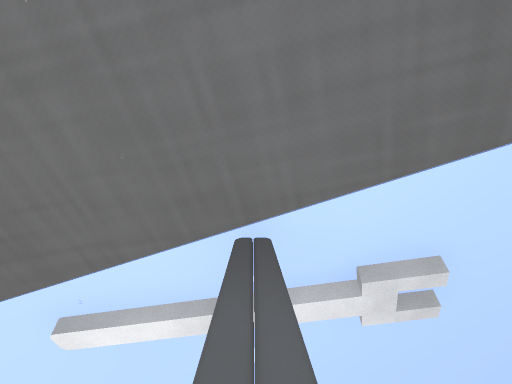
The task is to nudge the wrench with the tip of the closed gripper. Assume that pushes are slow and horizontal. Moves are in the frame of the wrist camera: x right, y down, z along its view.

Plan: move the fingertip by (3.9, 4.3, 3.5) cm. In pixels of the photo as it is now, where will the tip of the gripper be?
(335, 322)

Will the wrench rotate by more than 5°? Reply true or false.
true

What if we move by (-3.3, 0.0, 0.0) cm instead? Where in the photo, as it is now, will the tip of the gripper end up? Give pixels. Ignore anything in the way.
(165, 243)
